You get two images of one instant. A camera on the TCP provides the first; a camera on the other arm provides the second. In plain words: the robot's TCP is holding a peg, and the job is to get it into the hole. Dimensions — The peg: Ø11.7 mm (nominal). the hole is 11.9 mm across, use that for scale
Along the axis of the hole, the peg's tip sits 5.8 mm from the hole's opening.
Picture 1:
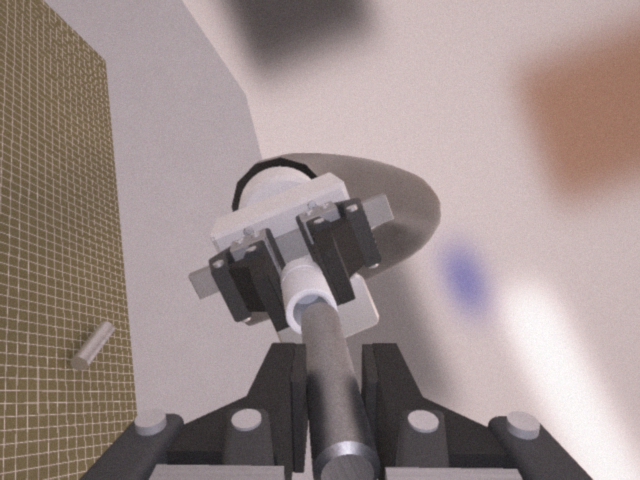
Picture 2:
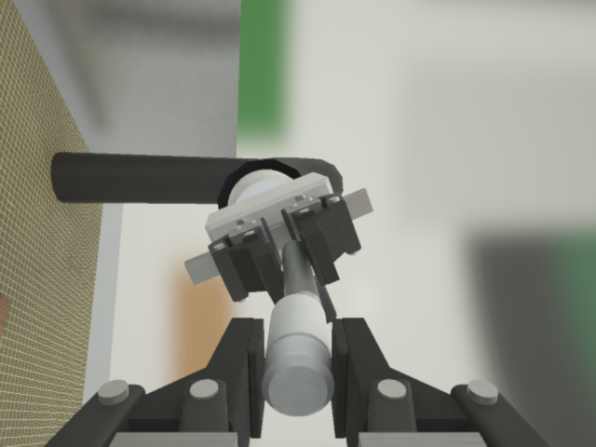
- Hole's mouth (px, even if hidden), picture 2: (297, 318)
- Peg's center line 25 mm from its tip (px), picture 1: (327, 362)
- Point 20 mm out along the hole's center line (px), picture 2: (297, 290)
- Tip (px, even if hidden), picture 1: (319, 318)
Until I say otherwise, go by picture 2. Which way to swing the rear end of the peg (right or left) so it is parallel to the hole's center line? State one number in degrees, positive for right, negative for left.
3
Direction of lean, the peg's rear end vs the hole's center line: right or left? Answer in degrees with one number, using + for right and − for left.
-3
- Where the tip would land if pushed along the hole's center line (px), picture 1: (317, 310)
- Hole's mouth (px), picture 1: (311, 313)
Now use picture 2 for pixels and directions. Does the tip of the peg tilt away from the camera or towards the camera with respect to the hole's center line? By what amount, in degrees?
1 degree towards
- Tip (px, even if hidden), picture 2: (303, 309)
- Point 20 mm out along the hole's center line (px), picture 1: (321, 344)
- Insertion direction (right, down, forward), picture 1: [-0.14, -0.26, 0.96]
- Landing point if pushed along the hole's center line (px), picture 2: (304, 318)
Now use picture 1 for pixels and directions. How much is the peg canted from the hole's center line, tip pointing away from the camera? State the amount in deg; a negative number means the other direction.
1
